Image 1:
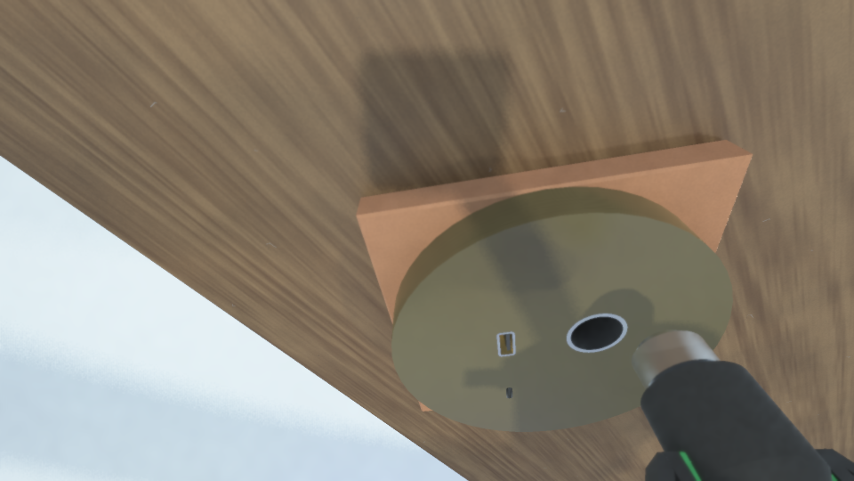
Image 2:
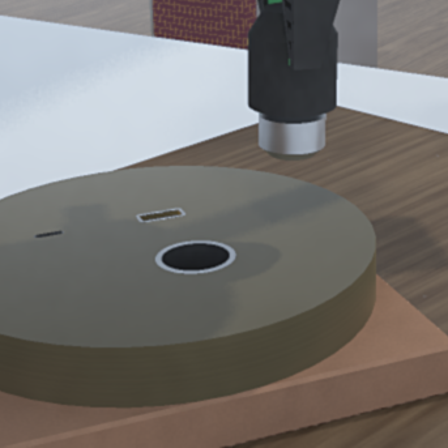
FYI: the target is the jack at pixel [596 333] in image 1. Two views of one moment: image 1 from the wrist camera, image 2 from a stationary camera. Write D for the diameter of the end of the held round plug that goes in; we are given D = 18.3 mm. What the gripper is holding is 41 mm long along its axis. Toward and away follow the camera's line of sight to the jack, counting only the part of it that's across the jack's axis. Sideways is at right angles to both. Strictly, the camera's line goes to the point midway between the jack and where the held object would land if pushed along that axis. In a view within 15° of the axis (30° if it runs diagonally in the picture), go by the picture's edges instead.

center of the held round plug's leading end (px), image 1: (661, 346)
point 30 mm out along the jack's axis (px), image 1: (634, 411)
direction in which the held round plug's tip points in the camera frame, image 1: [-0.01, -0.56, 0.83]
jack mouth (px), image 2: (195, 256)
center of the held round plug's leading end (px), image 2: (291, 153)
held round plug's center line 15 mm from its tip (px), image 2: (292, 101)
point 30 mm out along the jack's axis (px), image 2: (190, 154)
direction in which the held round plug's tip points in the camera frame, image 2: [-0.01, 0.96, 0.27]
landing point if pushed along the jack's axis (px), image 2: (294, 244)
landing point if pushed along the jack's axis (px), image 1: (617, 278)
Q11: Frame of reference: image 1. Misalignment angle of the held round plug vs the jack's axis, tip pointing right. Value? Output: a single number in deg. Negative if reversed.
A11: -0.9
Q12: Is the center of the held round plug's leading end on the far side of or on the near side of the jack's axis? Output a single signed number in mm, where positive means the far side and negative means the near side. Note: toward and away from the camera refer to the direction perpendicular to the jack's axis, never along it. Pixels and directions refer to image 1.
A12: -23.6
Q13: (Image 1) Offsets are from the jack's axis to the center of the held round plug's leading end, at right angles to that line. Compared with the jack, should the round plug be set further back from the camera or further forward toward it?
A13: Further back
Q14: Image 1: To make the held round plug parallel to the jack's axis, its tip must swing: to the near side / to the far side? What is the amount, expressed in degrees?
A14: near side, 1.8°
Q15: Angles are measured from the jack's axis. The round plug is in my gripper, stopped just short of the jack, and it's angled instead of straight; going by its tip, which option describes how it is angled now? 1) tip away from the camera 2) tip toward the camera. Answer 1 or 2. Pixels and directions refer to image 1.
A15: 1
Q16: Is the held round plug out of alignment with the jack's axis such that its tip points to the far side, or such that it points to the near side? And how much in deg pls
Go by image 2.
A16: near side, 0.6°
